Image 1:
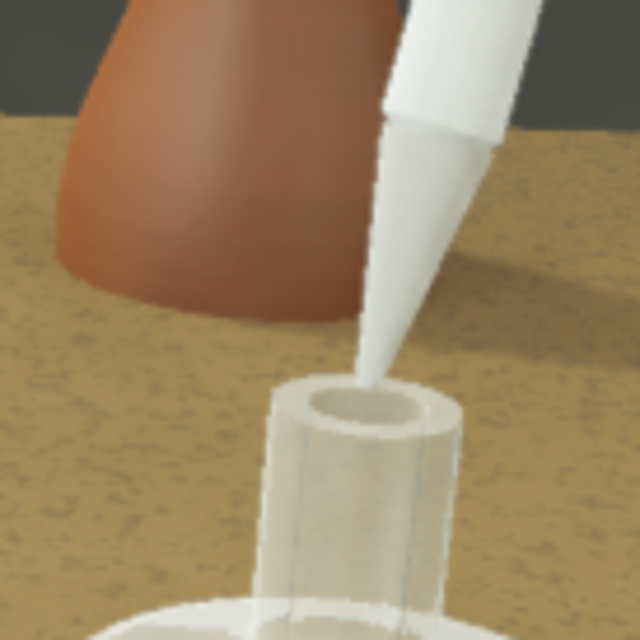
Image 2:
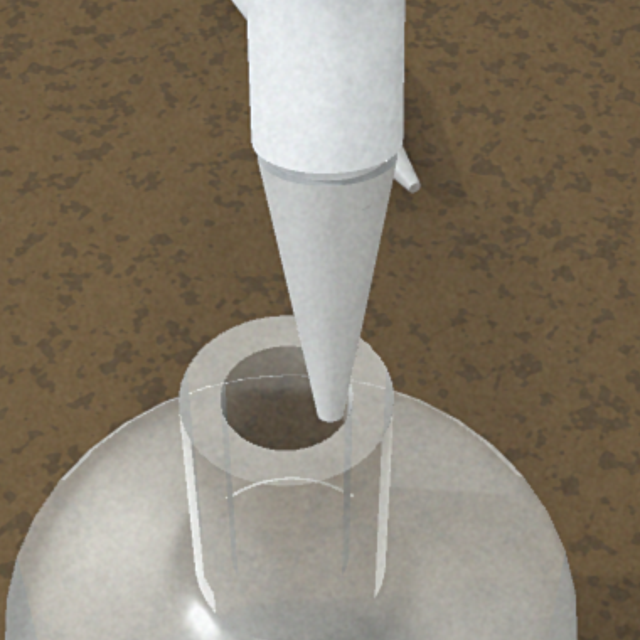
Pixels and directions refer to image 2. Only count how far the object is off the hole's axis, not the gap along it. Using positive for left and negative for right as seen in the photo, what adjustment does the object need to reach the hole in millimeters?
+3.0 mm
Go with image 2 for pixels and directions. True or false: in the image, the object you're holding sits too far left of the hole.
False
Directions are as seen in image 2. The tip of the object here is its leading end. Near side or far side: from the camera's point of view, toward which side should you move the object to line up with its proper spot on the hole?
Far side
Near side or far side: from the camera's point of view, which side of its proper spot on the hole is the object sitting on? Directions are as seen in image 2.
Near side
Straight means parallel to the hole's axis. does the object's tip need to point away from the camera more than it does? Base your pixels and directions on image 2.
yes
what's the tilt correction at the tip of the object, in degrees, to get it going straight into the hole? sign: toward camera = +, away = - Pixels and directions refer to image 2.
-16.5°
